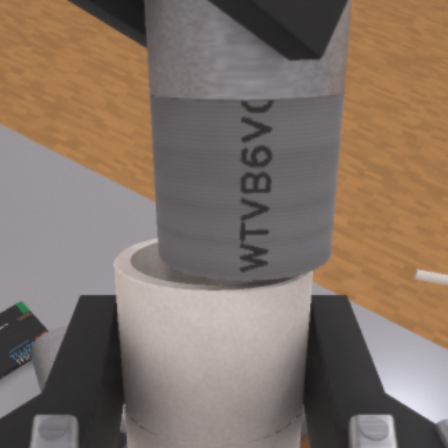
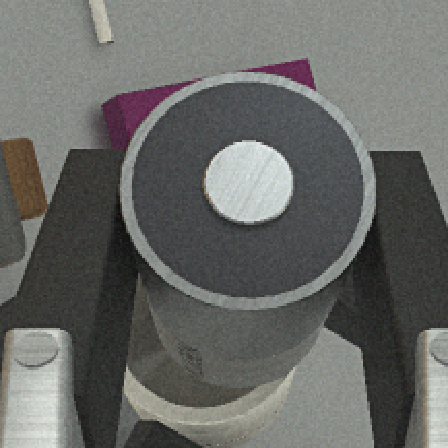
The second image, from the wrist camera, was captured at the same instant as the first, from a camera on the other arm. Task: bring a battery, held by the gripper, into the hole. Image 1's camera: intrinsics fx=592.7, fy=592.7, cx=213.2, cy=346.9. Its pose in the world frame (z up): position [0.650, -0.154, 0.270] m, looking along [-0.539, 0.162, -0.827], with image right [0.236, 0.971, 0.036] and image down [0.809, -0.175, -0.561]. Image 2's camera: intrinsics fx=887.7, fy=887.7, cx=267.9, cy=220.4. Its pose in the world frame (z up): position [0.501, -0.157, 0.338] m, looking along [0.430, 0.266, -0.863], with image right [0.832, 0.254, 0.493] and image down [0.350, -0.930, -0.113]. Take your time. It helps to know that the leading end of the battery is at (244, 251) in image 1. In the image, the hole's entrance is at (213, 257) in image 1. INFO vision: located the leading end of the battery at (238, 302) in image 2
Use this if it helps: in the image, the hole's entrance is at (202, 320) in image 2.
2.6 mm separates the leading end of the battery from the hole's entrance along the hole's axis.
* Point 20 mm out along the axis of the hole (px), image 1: (213, 154)
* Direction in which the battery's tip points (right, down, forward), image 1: [0.01, 0.89, 0.46]
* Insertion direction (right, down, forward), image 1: [0.00, 0.90, 0.43]
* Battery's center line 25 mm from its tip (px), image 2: (241, 265)
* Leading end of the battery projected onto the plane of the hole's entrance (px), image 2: (238, 305)
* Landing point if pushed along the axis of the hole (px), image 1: (243, 264)
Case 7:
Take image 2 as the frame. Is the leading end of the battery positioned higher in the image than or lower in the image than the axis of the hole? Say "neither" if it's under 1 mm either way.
Higher
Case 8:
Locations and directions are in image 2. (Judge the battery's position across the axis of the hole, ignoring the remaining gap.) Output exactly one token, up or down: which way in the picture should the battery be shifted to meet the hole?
down
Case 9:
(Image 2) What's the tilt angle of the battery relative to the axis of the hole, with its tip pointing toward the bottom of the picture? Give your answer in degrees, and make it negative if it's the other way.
-1
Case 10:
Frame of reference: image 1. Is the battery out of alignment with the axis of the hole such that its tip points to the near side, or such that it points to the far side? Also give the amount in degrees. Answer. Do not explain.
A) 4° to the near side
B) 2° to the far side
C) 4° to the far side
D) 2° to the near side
B
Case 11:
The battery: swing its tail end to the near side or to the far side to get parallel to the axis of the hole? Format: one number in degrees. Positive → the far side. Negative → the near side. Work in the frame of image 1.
2
